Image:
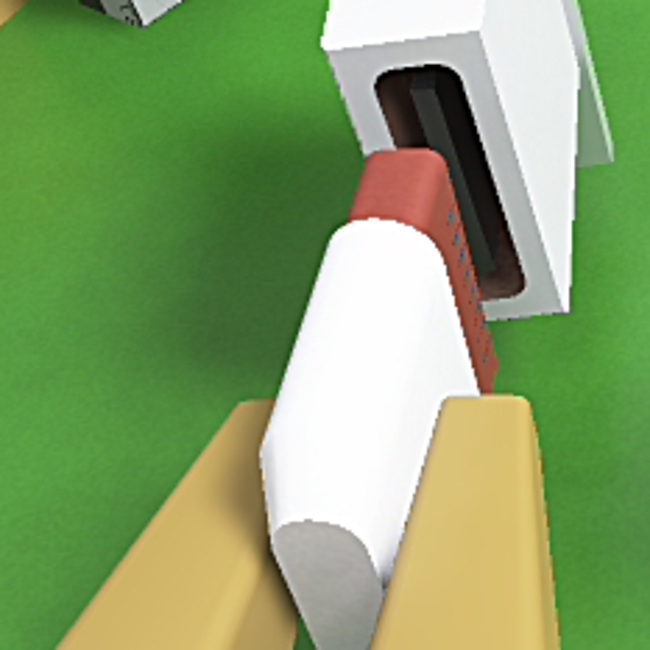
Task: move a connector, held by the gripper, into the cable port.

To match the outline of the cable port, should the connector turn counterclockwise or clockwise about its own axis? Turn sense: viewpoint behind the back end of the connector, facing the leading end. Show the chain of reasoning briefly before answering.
Across its leading end, its midline runs from (397,269) to (473,267)
Matched to the cable port, that would run from (397,271) to (472,265)
So it's rolled about 4° clockwise
Answer: counterclockwise
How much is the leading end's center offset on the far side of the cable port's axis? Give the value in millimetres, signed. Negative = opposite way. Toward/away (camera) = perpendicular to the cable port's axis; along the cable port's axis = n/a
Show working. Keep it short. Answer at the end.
Leading end at (435,268), cable port at (454,191)
Gap along the axis ≈ 7.5 mm
Pushed straight in, it lands at (441,218)
Its miss has a component of 28.3 px farther from the camera
Scale that way ≈ 7.7 px/mm
Offset = 28.3 / 7.7 = 3.7 mm
Answer: 3.7
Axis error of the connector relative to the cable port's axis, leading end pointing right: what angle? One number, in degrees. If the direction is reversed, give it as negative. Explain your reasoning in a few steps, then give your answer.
Leading end at (435,268)
30 mm back along its center line: (374,503)
If it were straight, that would be at (405,505)
The difference has a component of 30.9 px left
At about 12.17 px/mm, that's 30.9 / 12.17 = 2.5 mm
Its back end leans asin(2.5 / 30) = 5° that way, so its leading end points right
Answer: 5
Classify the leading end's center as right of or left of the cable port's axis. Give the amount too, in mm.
left, 0.9 mm
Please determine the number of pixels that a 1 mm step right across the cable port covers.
10.4
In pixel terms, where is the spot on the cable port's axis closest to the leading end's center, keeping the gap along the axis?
(448,241)
